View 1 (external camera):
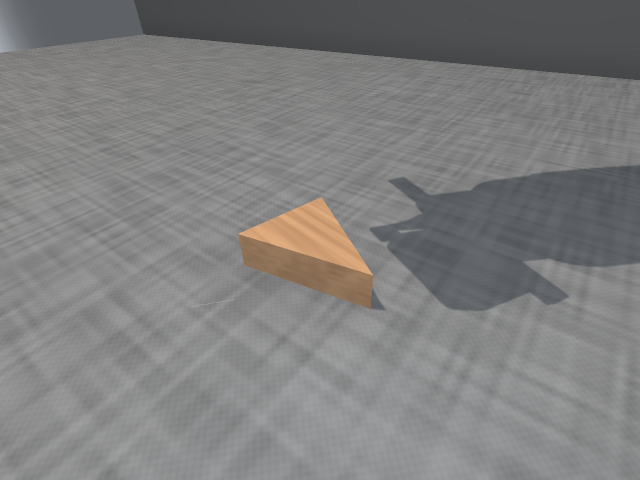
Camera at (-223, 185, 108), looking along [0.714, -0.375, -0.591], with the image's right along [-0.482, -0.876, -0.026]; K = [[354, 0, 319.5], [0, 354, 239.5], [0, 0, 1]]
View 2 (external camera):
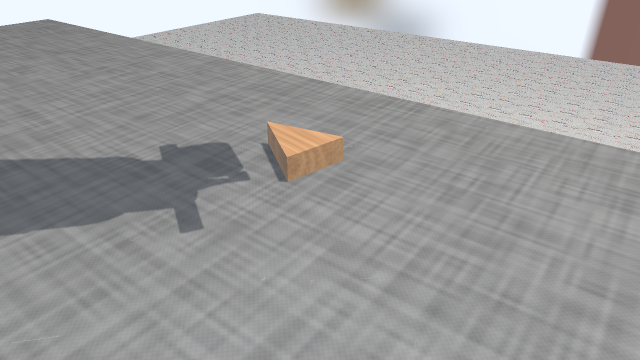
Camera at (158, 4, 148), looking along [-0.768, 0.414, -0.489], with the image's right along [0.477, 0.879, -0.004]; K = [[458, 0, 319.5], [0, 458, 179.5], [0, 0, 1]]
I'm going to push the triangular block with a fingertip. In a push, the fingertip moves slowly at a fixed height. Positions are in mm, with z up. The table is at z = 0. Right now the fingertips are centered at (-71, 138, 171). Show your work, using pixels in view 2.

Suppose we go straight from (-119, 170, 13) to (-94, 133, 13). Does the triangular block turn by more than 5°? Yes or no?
Center of mass: (298, 149)
Path: (338, 127) to (310, 150)
Looking along the push, its line passes 11 mm left of the center of mass.
Pushing on the left turns it clockwise.
Answer: Yes
